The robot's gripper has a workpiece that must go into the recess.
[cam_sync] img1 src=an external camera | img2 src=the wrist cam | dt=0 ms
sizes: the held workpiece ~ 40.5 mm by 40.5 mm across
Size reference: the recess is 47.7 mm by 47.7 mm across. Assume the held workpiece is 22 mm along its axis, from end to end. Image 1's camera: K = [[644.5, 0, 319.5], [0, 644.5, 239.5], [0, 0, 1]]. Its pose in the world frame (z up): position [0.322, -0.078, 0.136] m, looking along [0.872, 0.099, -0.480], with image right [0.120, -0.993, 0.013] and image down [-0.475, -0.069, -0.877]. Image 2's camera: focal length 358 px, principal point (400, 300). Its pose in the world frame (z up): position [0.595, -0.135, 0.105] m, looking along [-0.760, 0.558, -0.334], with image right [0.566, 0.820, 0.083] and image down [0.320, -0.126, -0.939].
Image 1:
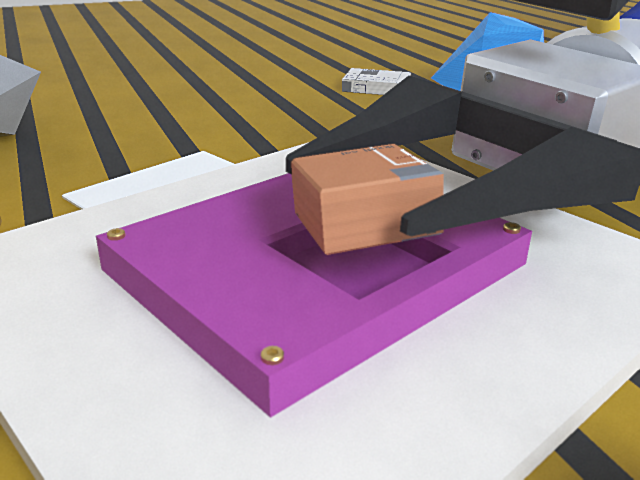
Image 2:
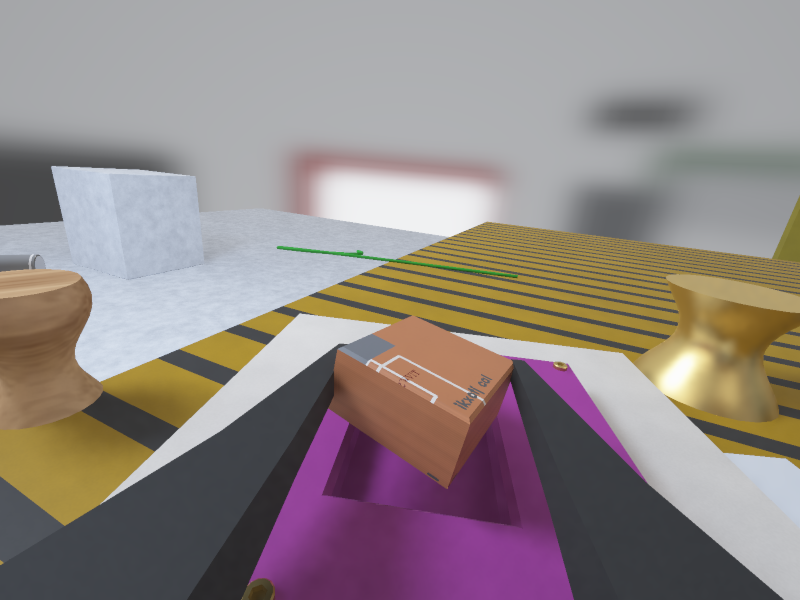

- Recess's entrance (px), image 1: (358, 243)
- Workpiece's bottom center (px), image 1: (364, 224)
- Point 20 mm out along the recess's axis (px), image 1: (361, 193)
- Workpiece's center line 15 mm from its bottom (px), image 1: (362, 183)
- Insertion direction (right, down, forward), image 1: [-0.01, 0.88, 0.48]
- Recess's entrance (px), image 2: (424, 441)
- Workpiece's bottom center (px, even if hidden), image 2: (417, 413)
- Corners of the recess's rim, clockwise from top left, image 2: (367, 390), (490, 407), (513, 519), (331, 490)
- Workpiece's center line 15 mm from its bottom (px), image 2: (428, 374)
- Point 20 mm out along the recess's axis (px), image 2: (431, 388)
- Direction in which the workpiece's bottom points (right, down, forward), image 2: [-0.21, 0.91, 0.35]
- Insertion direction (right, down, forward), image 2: [-0.08, 0.94, 0.33]
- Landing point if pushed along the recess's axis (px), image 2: (414, 437)
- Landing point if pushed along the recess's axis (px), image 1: (363, 247)

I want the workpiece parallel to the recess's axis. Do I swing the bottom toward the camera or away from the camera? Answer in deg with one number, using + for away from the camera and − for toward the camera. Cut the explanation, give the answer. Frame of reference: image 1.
5.5

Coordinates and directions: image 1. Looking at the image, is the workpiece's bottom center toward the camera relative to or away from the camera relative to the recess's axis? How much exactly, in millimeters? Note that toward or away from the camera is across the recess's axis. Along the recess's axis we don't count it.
Toward, 3.1 mm

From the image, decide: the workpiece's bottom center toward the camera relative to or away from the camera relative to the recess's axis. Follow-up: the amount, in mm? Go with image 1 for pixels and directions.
Toward, 3.1 mm

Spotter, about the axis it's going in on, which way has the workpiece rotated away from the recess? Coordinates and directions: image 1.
Clockwise

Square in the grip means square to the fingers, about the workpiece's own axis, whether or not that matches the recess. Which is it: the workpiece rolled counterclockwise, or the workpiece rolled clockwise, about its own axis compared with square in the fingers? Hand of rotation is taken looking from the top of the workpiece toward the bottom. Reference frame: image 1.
Clockwise

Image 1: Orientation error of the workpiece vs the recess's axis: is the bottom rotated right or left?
Right

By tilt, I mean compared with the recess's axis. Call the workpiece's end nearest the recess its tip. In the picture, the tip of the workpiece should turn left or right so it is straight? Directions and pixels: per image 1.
left
